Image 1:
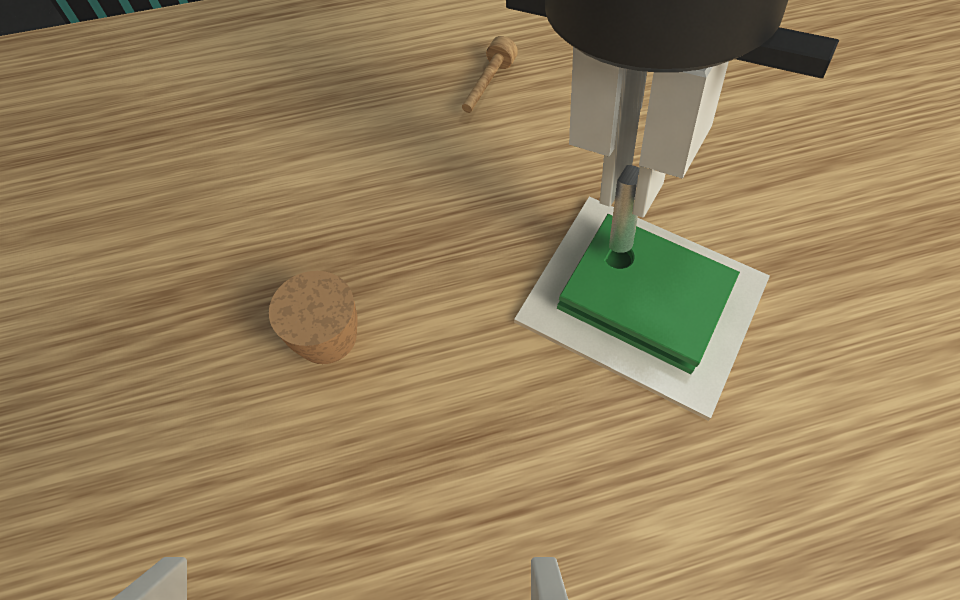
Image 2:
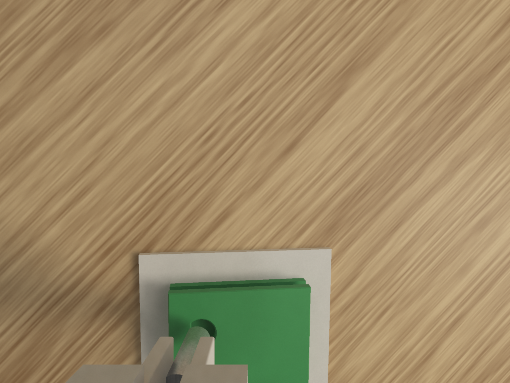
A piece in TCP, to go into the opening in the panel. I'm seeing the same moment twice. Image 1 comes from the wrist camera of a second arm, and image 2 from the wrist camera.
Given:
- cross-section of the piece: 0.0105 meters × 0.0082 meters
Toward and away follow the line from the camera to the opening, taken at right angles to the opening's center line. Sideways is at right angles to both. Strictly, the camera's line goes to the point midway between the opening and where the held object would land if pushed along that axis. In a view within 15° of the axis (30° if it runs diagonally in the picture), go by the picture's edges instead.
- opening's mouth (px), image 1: (618, 255)
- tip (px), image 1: (619, 242)
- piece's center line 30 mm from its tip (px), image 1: (628, 187)
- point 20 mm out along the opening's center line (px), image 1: (628, 227)
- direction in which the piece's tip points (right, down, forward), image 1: [0.08, 0.60, 0.80]
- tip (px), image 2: (196, 339)
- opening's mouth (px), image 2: (200, 334)
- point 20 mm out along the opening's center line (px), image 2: (200, 361)
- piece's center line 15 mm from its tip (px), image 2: (189, 358)
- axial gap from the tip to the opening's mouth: 6.8 mm
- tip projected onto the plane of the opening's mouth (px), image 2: (197, 331)
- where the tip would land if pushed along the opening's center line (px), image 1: (616, 251)
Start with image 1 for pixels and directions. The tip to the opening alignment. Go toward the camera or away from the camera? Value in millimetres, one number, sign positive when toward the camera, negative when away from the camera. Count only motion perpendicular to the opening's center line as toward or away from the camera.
1.4
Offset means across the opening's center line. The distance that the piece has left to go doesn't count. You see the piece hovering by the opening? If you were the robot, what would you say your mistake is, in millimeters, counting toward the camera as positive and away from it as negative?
-1.4 mm
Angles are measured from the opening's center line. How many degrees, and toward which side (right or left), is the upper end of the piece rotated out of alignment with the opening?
7° to the left
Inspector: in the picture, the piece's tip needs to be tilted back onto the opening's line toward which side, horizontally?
Left
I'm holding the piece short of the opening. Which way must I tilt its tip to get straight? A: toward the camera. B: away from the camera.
B
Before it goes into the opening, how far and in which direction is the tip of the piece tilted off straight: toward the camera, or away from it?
7° toward the camera
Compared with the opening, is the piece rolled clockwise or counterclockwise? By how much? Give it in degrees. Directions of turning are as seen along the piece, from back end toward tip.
0 deg
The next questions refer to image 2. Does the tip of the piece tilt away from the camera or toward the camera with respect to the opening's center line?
away
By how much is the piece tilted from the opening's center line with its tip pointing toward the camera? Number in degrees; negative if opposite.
-5
